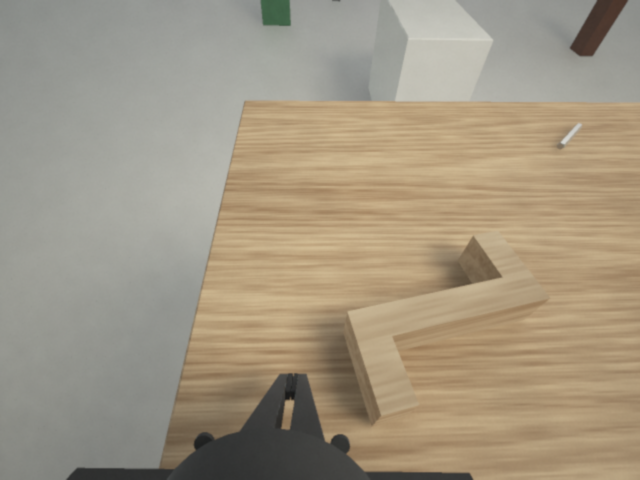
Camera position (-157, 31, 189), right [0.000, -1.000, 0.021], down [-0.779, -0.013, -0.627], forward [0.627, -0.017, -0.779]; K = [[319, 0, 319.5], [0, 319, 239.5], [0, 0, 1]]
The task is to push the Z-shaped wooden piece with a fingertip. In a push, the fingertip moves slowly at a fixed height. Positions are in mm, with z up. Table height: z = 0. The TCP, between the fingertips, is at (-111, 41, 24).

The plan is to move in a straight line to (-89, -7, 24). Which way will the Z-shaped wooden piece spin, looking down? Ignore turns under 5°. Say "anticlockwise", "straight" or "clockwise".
straight

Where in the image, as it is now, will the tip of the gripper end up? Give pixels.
(384, 335)

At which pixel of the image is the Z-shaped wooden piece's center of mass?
(442, 316)

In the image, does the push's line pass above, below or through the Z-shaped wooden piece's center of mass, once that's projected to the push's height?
Through it

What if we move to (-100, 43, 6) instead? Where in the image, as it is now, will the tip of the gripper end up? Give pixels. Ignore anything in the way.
(291, 366)

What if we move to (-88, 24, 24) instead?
(326, 332)
